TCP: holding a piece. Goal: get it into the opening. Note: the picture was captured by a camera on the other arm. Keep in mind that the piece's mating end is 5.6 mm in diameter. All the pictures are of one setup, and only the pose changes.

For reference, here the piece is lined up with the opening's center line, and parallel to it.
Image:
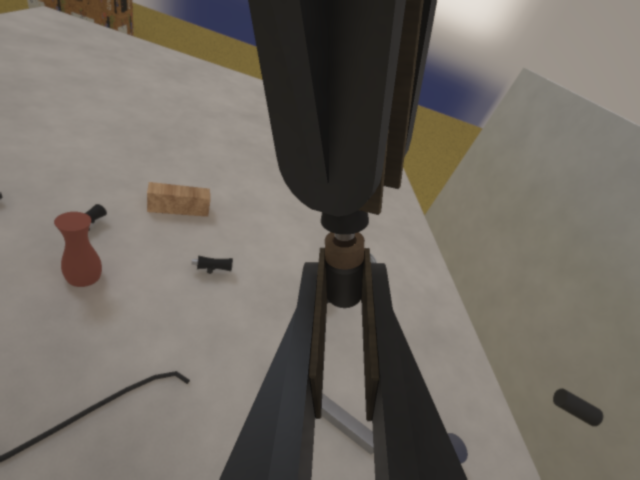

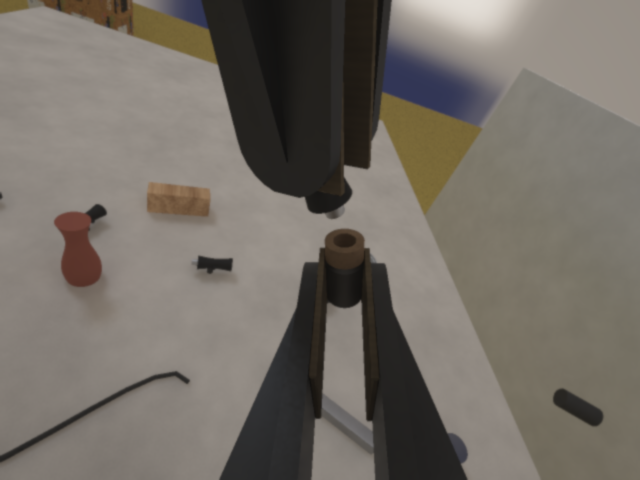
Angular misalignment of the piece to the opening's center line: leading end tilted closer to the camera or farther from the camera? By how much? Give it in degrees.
1.6 degrees farther
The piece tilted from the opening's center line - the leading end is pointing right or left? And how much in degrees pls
18.9 degrees right
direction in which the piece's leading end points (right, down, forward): [0.36, 0.73, 0.57]

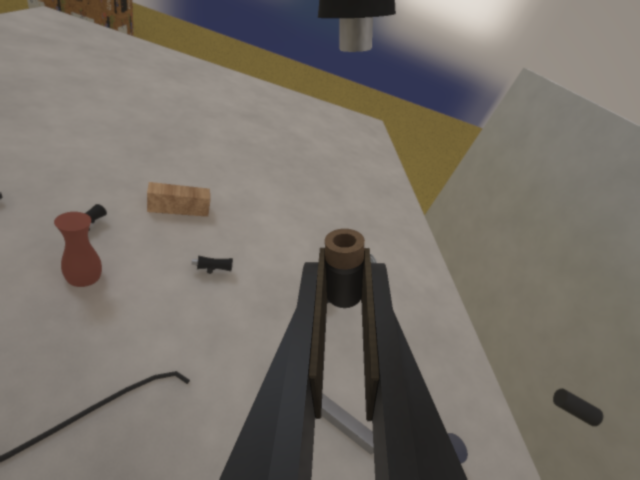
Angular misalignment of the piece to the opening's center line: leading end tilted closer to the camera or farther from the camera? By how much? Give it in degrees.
0.0 degrees
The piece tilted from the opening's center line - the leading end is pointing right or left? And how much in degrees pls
0.0 degrees
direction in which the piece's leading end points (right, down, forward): [0.04, 0.79, 0.61]

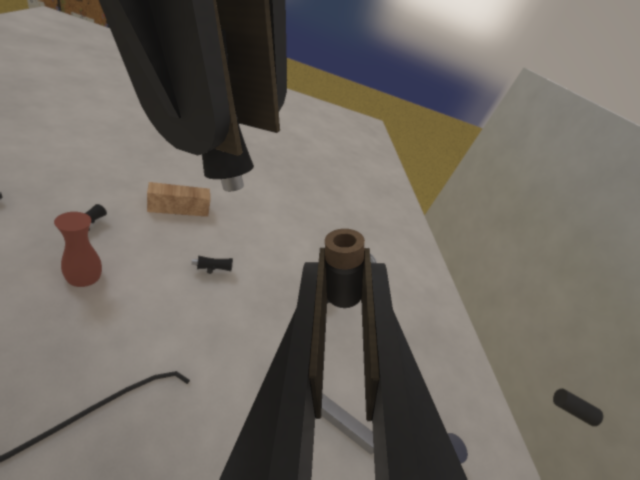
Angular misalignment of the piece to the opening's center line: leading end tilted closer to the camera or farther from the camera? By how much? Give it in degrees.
6.2 degrees closer
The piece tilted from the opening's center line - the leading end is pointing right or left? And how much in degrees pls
2.4 degrees right
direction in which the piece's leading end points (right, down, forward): [0.10, 0.85, 0.52]

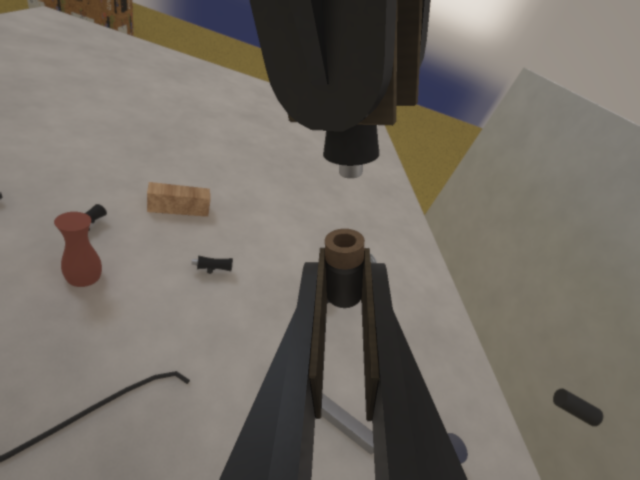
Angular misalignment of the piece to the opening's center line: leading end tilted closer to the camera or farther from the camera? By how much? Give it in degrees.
0.3 degrees farther
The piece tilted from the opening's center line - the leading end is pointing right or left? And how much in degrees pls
0.2 degrees right
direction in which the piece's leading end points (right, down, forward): [0.04, 0.79, 0.61]

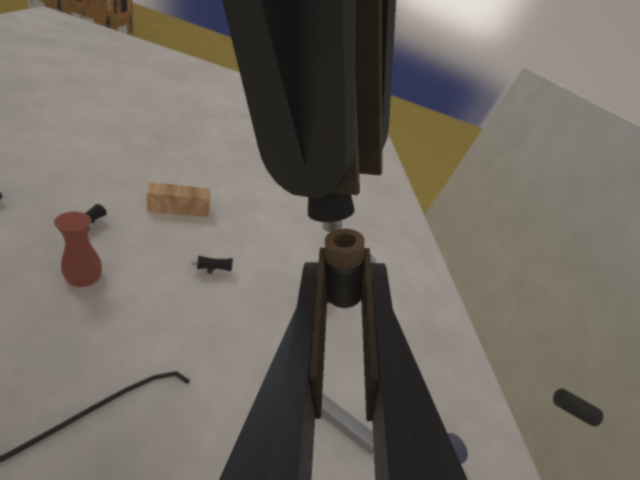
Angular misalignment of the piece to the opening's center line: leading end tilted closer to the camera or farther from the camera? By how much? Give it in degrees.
6.7 degrees closer
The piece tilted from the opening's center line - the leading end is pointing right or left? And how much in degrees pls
3.7 degrees right
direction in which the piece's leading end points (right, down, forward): [0.10, 0.86, 0.51]

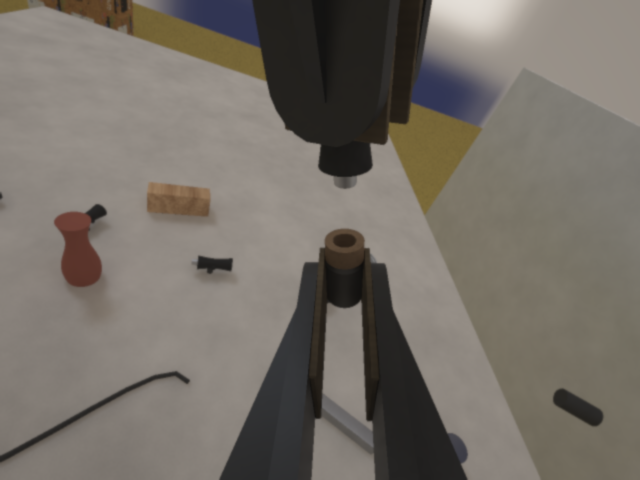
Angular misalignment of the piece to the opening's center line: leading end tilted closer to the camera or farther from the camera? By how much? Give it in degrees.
0.1 degrees closer
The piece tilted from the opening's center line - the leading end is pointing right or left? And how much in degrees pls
0.3 degrees right
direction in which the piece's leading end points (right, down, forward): [0.05, 0.80, 0.60]

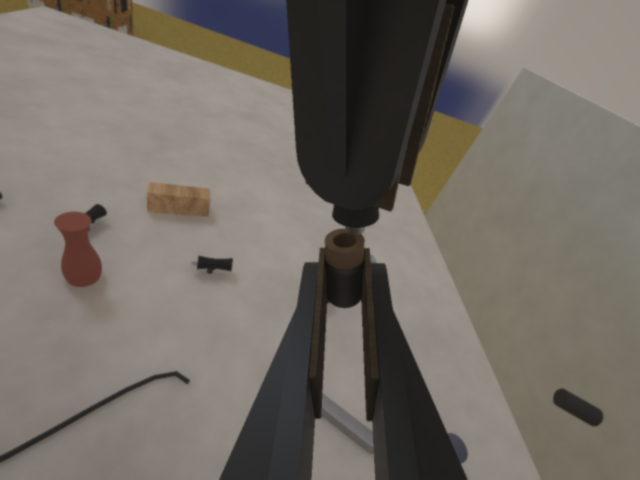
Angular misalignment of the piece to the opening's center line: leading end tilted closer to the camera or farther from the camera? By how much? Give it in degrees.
1.1 degrees closer
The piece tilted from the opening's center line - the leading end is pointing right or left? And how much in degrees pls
0.6 degrees left
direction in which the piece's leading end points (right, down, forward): [0.03, 0.81, 0.59]
